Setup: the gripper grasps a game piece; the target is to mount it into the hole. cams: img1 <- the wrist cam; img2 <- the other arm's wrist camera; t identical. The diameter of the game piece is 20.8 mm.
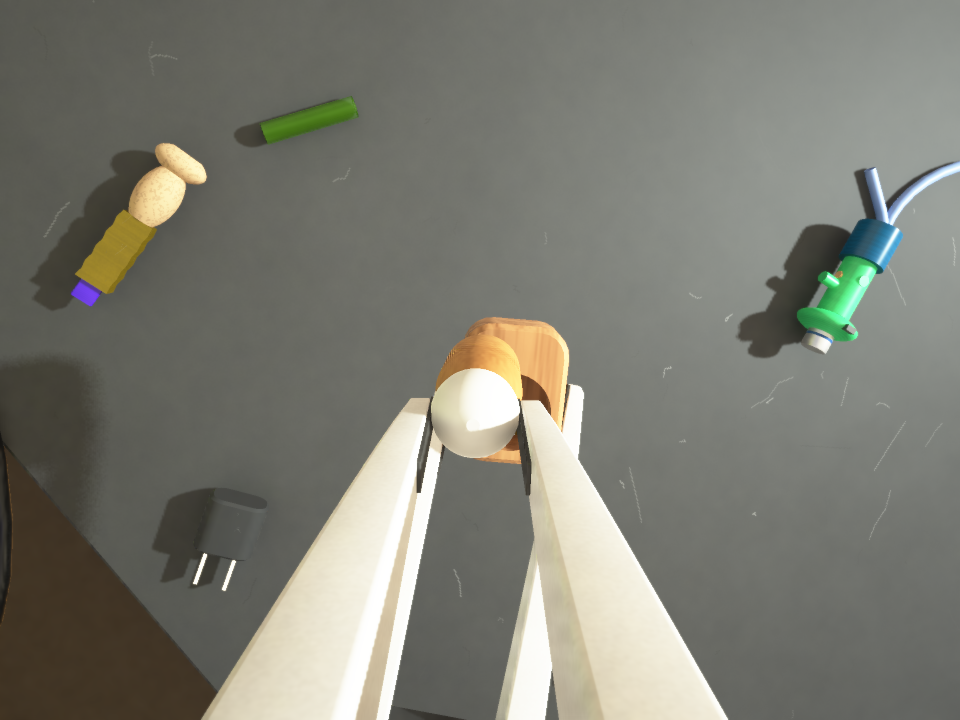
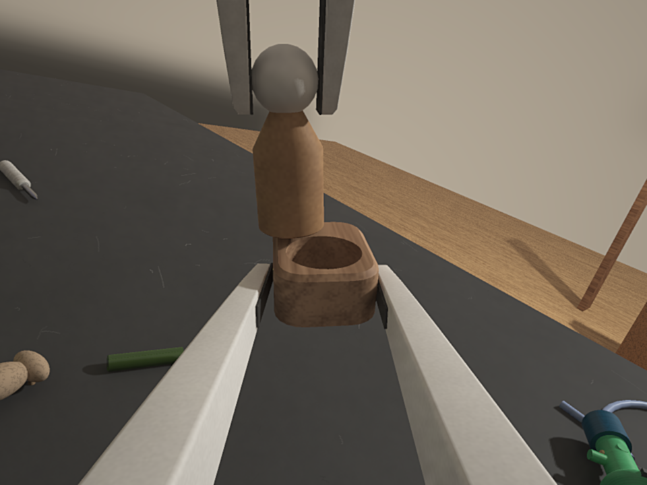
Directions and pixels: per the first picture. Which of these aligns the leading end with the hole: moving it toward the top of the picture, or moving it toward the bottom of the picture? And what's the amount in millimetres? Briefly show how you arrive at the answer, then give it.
Leading end at (482, 371), hole at (510, 412)
Gap along the axis ≈ 3.5 mm
Pushed straight in, it lands at (482, 368)
Its miss has a component of 43.9 px toward the top of the picture
Scale that way ≈ 3.43 px/mm
Offset = 43.9 / 3.43 = 12.8 mm
Answer: 12.8 mm down
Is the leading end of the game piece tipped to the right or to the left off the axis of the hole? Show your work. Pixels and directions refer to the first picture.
Leading end at (482, 371)
50 mm back along its center line: (473, 421)
If it were straight, that would be at (483, 421)
The difference has a component of 9.7 px to the left
At about 5.0 px/mm, that's 9.7 / 5.0 = 1.9 mm
Its back end leans asin(1.9 / 50) = 2° that way, so its leading end points to the right
Answer: right
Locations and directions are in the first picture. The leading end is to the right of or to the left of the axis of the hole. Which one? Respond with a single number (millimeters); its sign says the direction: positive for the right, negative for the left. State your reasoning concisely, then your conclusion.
Leading end at (482, 371), hole at (510, 412)
Gap along the axis ≈ 3.5 mm
Pushed straight in, it lands at (482, 368)
Its miss has a component of 28.9 px to the left
Scale that way ≈ 3.52 px/mm
Offset = 28.9 / 3.52 = 8.2 mm
Answer: -8.2
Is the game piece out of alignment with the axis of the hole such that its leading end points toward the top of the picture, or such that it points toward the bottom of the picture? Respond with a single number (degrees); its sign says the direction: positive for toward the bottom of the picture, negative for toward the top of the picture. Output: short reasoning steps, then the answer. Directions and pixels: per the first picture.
Leading end at (482, 371)
50 mm back along its center line: (473, 421)
If it were straight, that would be at (483, 421)
The difference has a component of 0.1 px toward the top of the picture
At about 4.83 px/mm, that's 0.1 / 4.83 = 0.0 mm
Its back end leans asin(0.0 / 50) = 0° that way
Answer: 0
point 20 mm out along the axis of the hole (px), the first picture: (514, 433)
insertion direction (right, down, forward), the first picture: [0.00, -0.18, 0.98]
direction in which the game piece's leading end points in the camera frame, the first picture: [0.04, -0.18, 0.98]
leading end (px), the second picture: (291, 225)
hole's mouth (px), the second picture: (324, 251)
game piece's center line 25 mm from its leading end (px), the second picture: (287, 147)
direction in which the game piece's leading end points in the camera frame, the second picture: [0.01, 0.91, 0.42]
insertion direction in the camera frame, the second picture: [-0.03, 0.91, 0.41]
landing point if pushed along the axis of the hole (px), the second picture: (291, 235)
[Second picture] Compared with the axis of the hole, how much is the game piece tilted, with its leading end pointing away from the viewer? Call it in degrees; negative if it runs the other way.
0
